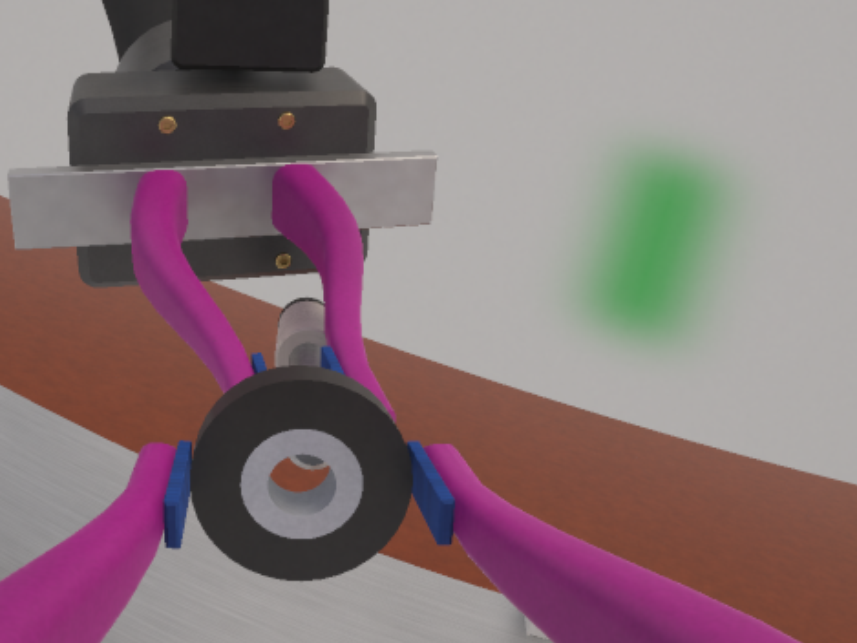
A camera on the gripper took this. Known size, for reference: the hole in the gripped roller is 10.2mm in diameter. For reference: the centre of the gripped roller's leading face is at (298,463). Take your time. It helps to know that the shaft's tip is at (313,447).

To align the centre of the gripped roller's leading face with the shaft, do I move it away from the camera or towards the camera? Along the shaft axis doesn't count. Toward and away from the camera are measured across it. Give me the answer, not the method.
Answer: towards

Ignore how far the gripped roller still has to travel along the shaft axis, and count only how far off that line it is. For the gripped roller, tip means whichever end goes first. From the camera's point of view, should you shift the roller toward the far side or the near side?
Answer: The near side

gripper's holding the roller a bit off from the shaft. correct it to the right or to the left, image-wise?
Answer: to the right

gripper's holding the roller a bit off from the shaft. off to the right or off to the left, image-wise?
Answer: to the left

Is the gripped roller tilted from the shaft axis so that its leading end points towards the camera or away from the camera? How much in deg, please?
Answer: 0.0°

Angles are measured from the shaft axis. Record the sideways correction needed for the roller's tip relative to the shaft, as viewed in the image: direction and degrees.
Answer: Right, 3.0°

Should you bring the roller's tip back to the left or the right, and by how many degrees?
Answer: The right, 3.0°
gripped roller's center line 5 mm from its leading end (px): (300,474)
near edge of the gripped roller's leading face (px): (295,364)
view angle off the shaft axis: 20.1°
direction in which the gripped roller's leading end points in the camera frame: [-0.14, 0.01, 0.99]
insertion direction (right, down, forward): [-0.09, 0.01, 1.00]
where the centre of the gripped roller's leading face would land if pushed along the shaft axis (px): (298,457)
